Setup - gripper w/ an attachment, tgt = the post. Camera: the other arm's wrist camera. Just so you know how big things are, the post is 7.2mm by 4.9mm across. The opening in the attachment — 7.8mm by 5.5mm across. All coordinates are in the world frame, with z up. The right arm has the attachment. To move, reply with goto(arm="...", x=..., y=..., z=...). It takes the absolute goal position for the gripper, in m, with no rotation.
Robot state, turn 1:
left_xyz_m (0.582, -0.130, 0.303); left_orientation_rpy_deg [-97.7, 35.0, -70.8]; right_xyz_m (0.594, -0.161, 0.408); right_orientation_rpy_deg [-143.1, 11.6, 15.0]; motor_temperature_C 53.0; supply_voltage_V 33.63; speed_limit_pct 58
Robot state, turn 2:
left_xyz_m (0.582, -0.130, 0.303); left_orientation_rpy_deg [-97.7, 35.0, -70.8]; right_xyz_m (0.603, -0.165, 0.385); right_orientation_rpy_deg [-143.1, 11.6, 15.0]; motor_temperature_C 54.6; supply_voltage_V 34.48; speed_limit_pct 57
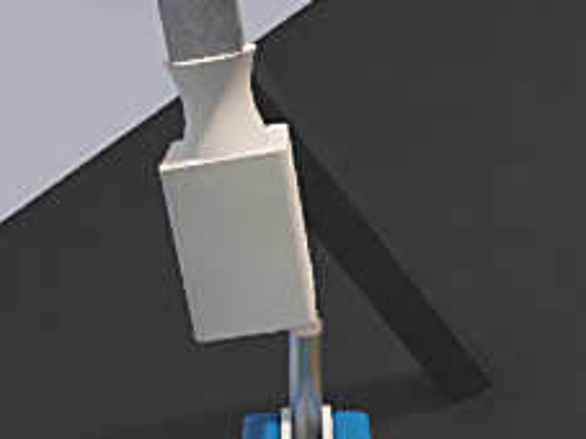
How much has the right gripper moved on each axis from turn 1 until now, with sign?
(0.009, -0.004, -0.023)
